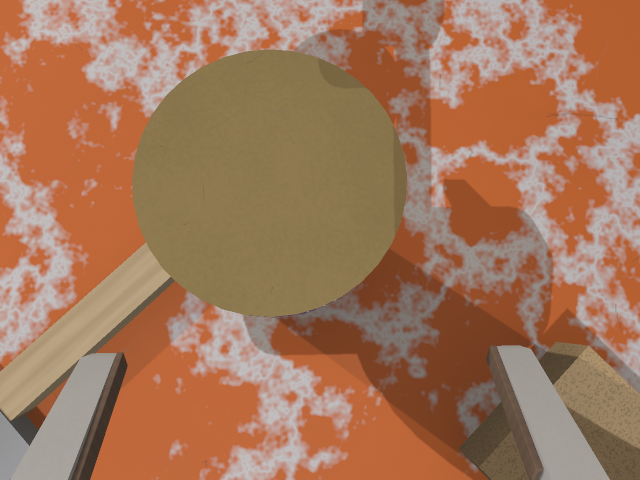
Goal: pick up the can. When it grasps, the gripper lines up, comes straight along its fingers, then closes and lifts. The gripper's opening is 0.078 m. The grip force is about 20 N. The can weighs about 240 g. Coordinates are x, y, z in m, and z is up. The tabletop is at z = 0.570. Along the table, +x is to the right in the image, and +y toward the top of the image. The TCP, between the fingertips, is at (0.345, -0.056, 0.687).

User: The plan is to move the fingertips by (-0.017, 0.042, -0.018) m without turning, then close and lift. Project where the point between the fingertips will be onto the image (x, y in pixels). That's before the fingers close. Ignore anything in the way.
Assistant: (243, 184)

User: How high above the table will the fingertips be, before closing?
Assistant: 0.100 m

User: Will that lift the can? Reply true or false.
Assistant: true

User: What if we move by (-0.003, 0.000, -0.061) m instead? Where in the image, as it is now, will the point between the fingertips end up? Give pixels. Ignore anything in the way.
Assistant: (298, 340)

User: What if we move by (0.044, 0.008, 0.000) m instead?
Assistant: (506, 317)

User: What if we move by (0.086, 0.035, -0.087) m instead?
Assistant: (528, 246)
